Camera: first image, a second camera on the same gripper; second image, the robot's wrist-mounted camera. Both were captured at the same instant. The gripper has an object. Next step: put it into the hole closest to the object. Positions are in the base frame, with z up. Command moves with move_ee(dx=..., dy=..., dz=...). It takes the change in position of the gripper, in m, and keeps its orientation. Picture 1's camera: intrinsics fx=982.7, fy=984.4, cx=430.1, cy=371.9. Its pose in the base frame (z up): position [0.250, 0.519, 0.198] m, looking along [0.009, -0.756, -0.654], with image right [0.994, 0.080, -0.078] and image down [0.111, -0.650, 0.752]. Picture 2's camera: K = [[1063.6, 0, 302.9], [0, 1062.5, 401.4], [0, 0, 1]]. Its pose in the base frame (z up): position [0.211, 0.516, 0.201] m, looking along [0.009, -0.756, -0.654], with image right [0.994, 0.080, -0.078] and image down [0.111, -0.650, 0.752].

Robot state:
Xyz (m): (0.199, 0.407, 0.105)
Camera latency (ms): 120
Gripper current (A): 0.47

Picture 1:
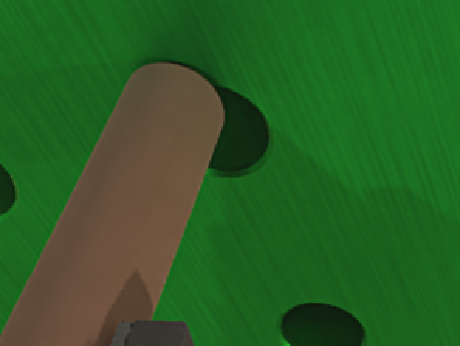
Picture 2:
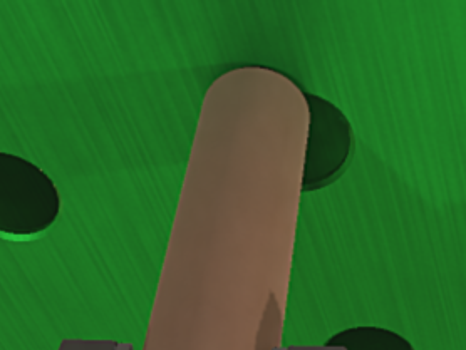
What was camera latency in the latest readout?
120 ms
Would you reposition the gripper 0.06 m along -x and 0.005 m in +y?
move_ee(dx=-0.060, dy=0.005, dz=0.000)
